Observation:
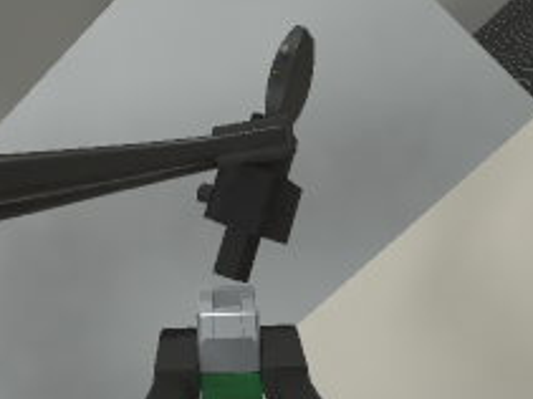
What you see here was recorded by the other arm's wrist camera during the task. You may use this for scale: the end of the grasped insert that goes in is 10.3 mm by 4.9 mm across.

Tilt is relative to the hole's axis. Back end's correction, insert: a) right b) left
b

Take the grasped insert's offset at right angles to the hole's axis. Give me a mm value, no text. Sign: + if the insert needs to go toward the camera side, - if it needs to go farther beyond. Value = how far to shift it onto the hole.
6

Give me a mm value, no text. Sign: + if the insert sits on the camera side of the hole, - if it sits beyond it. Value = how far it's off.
-6

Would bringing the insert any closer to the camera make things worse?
No

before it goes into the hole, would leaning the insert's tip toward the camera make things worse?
yes

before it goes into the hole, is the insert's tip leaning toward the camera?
yes

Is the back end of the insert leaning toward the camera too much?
No

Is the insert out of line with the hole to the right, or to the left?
right

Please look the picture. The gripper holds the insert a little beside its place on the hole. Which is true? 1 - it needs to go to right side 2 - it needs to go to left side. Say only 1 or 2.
2
